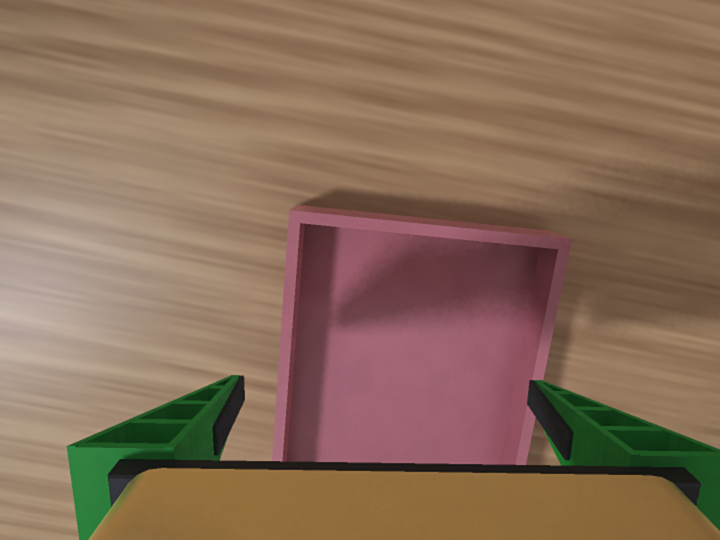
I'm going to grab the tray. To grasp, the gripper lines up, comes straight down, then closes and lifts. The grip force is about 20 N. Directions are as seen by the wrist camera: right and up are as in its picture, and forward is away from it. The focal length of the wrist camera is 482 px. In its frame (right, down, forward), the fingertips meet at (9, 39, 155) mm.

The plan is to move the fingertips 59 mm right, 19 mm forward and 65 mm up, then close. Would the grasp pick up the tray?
No

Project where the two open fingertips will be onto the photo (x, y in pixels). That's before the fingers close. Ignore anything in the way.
(421, 194) and (672, 199)

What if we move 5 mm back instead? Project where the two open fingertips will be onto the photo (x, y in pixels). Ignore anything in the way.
(241, 391) and (533, 395)

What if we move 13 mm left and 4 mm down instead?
(204, 400) and (487, 404)
